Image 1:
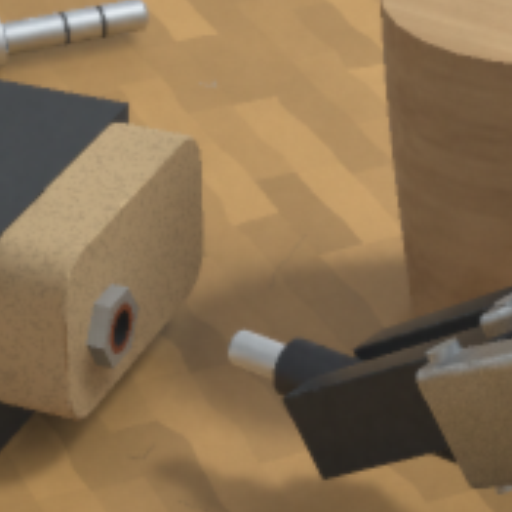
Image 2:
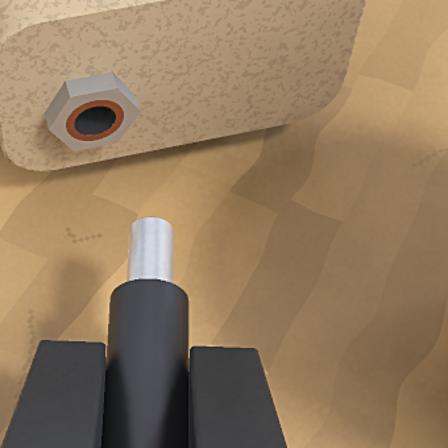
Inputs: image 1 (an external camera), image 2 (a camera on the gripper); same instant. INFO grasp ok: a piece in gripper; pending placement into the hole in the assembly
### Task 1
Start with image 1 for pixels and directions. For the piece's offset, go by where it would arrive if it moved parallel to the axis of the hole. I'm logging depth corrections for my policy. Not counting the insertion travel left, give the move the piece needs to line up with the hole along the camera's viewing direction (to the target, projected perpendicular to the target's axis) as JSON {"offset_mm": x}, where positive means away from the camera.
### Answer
{"offset_mm": -2.9}
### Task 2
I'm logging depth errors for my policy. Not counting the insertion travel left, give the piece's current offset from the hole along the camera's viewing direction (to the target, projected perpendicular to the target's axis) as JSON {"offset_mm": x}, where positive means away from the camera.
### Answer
{"offset_mm": 2.9}
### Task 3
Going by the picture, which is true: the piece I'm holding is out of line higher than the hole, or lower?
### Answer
higher
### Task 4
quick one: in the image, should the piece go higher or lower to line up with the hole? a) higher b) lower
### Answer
b
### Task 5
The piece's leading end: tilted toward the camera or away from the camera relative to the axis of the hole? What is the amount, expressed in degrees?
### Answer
away, 15.3°
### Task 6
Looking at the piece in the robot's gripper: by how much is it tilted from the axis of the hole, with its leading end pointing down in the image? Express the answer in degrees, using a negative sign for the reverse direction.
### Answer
-7.1
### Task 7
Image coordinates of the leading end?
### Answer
(236, 345)
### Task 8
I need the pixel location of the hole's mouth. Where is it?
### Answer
(121, 328)
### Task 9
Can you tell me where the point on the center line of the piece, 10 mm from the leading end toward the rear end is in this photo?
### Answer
(287, 365)
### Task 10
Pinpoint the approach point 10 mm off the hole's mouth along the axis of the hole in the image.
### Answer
(181, 341)
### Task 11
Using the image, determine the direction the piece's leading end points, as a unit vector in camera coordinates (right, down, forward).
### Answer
[-0.76, -0.23, 0.61]
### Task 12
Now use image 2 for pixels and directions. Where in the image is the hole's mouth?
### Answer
(95, 120)
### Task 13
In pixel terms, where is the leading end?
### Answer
(151, 225)
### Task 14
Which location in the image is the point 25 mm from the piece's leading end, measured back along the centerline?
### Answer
(145, 409)
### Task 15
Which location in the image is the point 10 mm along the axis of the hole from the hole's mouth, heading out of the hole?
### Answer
(113, 178)
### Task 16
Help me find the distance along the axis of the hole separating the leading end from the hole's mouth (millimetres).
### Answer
17.7 mm
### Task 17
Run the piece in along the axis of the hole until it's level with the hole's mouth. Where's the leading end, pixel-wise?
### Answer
(116, 120)
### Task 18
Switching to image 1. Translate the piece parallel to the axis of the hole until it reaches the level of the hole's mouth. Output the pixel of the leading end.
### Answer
(129, 322)
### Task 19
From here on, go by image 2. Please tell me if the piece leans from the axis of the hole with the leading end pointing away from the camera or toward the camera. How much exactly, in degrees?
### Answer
away, 5.9°
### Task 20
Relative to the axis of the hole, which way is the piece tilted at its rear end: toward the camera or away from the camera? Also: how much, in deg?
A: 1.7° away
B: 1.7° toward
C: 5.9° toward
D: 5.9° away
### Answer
C
